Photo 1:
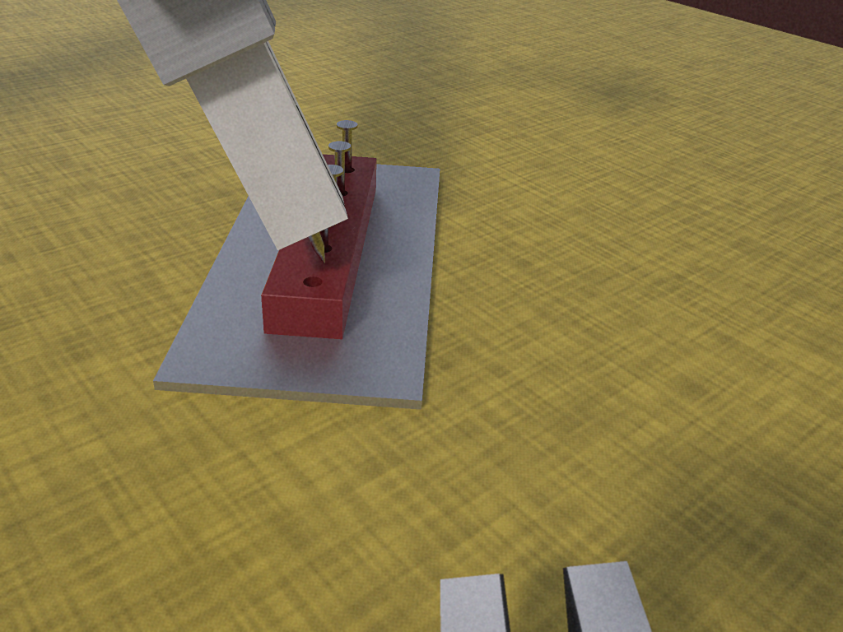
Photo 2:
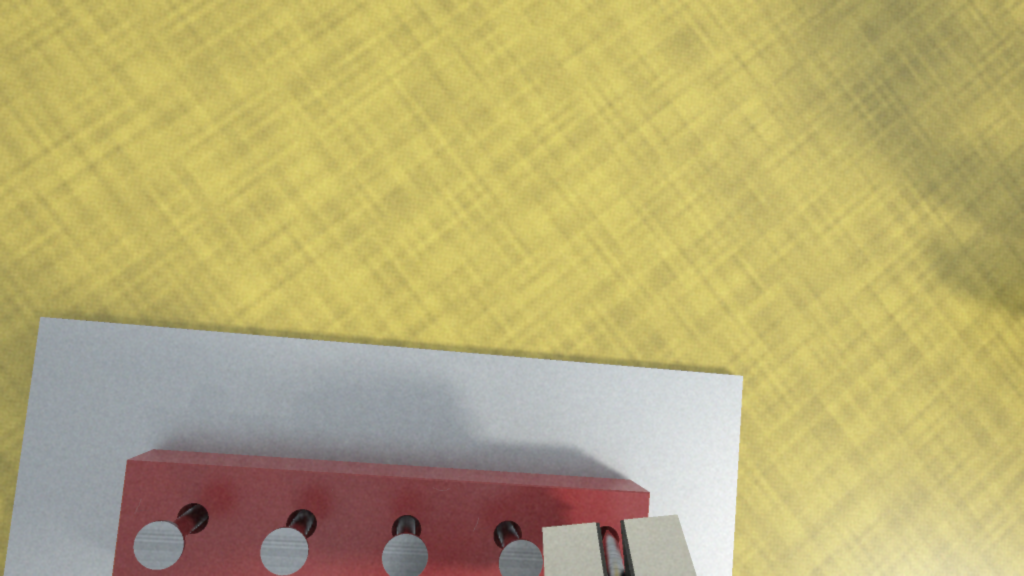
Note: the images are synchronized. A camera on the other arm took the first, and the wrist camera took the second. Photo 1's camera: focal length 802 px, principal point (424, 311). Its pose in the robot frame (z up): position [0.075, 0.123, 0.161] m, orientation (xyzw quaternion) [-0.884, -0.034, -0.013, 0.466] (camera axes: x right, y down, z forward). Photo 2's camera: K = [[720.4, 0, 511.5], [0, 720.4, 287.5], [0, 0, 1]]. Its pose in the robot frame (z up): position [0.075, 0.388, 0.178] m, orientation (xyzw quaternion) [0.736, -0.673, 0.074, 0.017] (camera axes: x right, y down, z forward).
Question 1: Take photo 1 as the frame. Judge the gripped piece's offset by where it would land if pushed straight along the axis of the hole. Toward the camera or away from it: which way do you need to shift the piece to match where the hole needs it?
Toward
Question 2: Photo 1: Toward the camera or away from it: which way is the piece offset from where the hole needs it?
Away
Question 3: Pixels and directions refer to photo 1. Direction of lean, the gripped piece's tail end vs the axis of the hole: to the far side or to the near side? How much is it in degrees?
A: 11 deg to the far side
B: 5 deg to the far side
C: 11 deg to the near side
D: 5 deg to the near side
A
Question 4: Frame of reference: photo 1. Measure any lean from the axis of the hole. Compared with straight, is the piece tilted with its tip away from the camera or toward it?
It's tilted with its tip toward the camera.
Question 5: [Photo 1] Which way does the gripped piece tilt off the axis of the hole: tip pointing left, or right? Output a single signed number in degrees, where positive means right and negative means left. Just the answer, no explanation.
18
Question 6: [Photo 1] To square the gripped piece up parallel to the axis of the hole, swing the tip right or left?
left
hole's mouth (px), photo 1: (312, 281)
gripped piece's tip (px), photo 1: (324, 262)
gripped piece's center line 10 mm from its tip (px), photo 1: (314, 234)
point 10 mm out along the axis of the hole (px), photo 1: (312, 255)
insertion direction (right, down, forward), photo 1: [-0.05, 0.82, 0.57]
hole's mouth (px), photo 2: (605, 540)
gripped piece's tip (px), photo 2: (607, 531)
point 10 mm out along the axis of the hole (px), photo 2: (618, 553)
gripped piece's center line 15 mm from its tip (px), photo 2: (615, 575)
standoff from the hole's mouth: 0.0066 m
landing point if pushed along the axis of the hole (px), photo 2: (599, 523)
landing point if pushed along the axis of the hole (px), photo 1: (324, 279)
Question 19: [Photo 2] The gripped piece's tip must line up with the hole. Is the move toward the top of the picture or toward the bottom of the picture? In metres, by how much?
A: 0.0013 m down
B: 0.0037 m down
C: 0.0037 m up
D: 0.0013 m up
B
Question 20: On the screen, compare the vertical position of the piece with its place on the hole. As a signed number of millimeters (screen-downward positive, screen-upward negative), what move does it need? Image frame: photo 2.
+3.7 mm
